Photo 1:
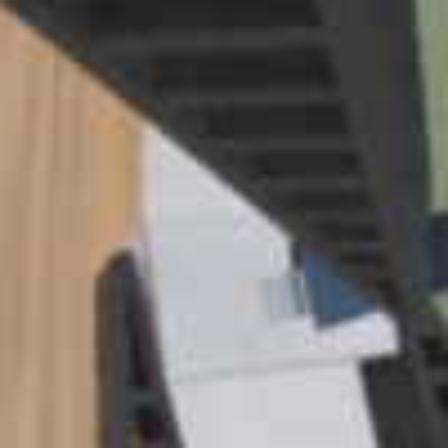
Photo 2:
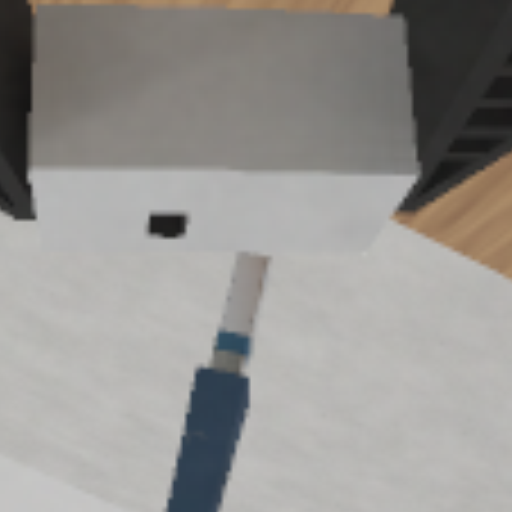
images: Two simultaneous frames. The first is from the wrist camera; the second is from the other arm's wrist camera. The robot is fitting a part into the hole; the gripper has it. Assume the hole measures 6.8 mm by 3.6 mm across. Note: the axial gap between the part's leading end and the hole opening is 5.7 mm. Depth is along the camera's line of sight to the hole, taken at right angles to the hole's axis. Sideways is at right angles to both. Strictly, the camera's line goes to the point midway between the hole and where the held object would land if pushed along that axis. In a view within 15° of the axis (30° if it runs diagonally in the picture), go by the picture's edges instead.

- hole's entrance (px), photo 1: x=302, y=262
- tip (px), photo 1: x=270, y=302
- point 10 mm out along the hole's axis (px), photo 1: x=328, y=248
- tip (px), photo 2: x=254, y=264
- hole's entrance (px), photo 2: x=167, y=225
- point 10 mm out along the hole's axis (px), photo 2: x=168, y=326
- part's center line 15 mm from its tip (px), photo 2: x=214, y=424
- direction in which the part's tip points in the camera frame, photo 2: [0.24, -0.94, 0.26]
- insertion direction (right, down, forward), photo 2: [-0.02, -0.97, 0.23]
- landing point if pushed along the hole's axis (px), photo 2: x=252, y=205
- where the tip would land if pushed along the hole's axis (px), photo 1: x=257, y=308
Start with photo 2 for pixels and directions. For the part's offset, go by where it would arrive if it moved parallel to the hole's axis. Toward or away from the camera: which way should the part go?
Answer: Away from the camera
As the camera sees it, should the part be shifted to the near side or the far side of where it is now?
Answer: the far side
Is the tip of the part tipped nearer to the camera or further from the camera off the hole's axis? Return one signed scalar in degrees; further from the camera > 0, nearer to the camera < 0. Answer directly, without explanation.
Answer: 2
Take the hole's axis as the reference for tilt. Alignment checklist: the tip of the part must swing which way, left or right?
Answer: left
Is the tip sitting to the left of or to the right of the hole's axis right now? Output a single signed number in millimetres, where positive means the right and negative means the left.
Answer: 7.9
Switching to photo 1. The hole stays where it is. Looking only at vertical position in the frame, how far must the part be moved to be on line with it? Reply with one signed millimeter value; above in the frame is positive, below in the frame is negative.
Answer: +2.7 mm
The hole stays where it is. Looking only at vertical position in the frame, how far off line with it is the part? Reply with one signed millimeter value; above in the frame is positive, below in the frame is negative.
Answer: -2.7 mm
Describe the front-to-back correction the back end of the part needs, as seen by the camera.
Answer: Leaning toward the camera
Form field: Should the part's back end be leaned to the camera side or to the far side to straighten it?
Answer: The back end should be leaned 14° to the camera side.
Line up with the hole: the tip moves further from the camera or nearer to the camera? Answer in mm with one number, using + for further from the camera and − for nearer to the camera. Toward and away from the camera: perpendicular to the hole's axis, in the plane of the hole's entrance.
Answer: 8.8
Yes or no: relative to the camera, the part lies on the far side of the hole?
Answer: No
